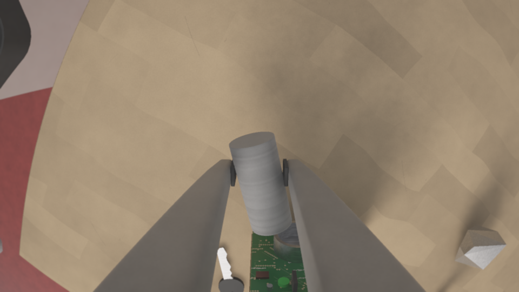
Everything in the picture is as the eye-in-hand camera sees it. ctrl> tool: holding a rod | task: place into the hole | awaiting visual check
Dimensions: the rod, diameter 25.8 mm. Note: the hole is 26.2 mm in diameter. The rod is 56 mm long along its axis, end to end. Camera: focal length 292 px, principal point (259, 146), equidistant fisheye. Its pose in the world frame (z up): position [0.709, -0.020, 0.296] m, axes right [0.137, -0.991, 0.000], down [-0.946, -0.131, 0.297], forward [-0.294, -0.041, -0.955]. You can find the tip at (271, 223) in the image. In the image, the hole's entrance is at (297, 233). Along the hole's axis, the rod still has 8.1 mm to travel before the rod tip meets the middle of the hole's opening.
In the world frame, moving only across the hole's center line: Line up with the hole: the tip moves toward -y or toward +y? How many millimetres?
-y, 16.9 mm
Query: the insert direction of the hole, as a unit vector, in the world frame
[-0.99, -0.14, 0.00]
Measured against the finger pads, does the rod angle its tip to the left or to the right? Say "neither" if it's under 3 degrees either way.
right
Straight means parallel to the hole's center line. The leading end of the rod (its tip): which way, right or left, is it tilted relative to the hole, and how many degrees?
Right, 12.3°
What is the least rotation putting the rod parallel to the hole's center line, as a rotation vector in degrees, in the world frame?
[0, 1, -12]
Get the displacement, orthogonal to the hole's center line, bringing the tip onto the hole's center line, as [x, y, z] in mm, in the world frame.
[2.3, -16.9, 0.0]
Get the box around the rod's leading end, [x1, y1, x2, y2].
[251, 211, 292, 235]
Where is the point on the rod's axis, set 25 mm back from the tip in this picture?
(263, 188)
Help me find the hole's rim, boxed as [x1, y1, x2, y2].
[277, 222, 318, 245]
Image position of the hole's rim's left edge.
(277, 232)
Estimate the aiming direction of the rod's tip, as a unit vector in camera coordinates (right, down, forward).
[0.22, 0.93, 0.31]
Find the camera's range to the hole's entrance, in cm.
19.1 cm
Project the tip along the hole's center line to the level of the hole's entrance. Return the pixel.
(271, 233)
